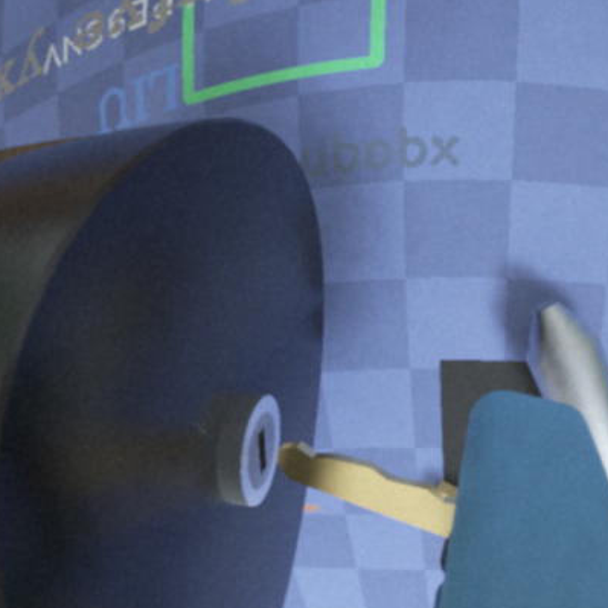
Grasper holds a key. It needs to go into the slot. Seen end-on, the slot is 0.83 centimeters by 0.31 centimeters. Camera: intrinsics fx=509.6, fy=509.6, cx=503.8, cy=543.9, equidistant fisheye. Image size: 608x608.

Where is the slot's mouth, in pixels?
[262, 451]
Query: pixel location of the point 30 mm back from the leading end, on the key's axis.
[442, 512]
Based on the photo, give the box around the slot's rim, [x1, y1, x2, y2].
[257, 425, 266, 475]
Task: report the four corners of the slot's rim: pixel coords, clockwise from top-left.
[264, 425], [266, 465], [260, 475], [257, 435]
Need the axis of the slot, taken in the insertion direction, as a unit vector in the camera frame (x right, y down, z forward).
[-0.98, -0.15, -0.16]
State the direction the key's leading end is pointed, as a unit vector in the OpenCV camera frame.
[-0.92, -0.34, -0.20]
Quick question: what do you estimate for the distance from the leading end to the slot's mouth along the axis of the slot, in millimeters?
4 mm
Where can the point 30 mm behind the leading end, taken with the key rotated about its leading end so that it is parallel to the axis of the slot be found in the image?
[452, 477]
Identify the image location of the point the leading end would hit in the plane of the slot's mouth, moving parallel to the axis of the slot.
[261, 449]
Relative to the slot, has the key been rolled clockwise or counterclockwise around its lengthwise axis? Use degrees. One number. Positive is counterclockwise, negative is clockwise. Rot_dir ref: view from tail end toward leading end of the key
-7
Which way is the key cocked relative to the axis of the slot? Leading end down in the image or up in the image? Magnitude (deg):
up, 12°
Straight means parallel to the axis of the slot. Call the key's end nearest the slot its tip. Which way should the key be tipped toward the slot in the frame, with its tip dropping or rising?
dropping
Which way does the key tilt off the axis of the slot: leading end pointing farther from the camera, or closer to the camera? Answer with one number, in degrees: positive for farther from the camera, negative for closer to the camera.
-1
